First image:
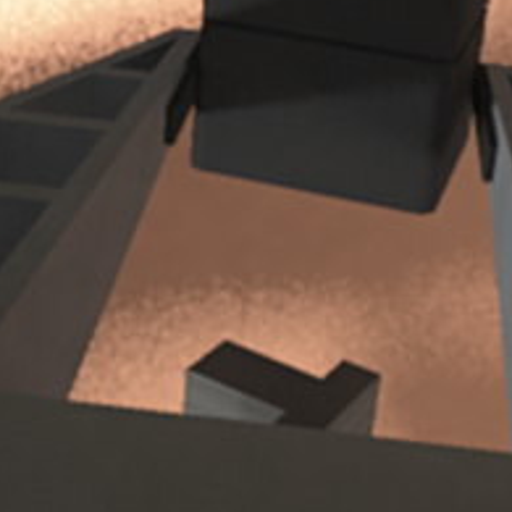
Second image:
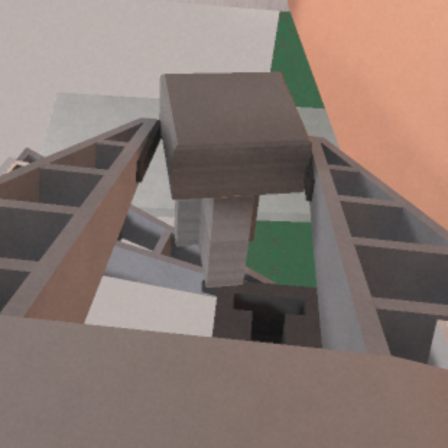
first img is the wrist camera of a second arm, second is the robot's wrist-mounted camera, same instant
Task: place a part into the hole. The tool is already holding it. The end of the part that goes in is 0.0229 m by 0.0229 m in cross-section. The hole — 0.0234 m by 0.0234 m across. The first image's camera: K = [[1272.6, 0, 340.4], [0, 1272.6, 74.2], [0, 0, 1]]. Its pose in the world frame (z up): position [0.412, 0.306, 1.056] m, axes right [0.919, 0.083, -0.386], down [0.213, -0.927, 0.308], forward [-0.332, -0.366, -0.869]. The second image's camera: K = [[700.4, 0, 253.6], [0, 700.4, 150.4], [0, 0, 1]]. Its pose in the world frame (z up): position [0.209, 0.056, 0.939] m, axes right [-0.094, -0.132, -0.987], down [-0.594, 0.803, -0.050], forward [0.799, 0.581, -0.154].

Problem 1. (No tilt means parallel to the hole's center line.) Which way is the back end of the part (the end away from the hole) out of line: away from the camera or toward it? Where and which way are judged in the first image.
Away from the camera
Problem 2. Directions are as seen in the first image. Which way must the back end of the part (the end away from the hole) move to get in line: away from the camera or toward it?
Toward it
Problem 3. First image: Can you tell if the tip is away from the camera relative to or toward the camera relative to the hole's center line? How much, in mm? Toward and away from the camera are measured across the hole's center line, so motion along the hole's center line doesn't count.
Toward, 16 mm
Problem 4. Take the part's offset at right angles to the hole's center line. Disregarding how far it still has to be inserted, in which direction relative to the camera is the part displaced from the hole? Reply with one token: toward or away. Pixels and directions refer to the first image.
toward
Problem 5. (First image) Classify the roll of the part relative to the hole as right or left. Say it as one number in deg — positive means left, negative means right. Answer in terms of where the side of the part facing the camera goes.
+14
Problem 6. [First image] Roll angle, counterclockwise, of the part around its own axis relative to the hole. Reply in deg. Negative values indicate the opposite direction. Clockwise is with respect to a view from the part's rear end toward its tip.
+14
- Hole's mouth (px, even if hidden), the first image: (337, 149)
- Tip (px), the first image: (273, 381)
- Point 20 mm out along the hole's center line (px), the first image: (323, 272)
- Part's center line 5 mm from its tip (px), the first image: (269, 411)
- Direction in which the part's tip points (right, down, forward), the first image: [0.11, -0.93, -0.34]
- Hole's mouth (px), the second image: (268, 324)
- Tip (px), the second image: (218, 256)
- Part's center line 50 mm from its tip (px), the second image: (232, 112)
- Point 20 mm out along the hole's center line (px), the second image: (273, 280)
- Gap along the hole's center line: 30 mm
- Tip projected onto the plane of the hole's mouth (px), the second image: (214, 324)
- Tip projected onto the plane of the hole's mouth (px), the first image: (293, 188)
